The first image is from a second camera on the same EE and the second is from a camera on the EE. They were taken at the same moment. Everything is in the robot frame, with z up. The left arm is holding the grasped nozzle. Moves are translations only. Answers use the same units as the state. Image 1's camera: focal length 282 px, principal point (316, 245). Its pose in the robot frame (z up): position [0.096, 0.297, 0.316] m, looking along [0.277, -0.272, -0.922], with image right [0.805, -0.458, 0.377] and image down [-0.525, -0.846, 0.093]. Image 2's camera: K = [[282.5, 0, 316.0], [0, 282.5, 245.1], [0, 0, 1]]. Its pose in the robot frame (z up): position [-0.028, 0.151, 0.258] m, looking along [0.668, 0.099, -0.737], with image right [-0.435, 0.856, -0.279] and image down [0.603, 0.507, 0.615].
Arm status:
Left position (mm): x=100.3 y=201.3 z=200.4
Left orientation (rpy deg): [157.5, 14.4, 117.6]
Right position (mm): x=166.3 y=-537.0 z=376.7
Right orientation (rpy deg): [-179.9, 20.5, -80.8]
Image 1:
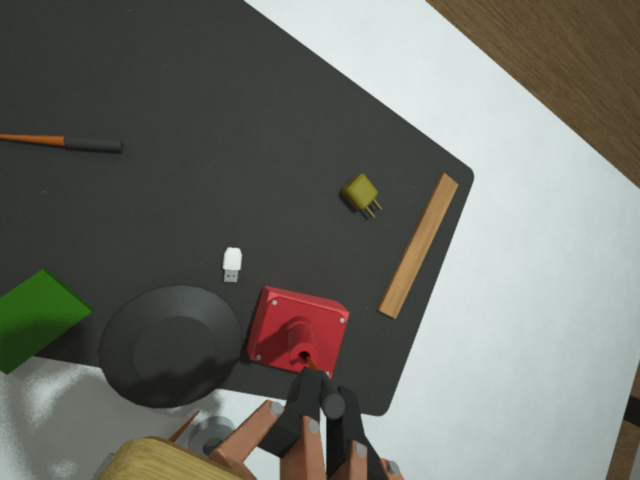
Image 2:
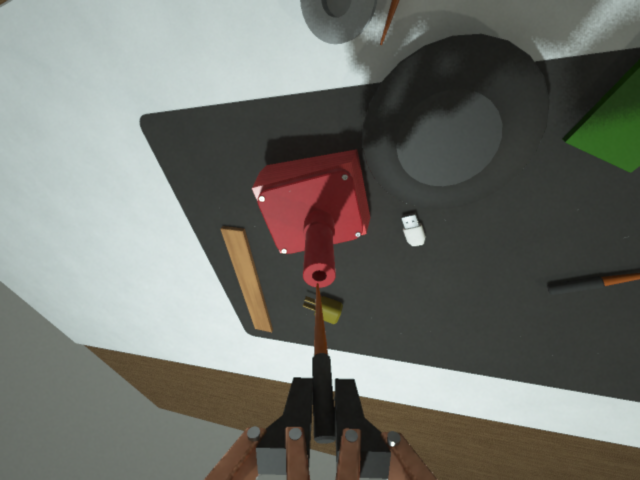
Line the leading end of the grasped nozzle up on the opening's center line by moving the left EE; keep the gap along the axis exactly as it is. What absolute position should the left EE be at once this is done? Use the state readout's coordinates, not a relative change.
x=97.4 y=200.9 z=199.9
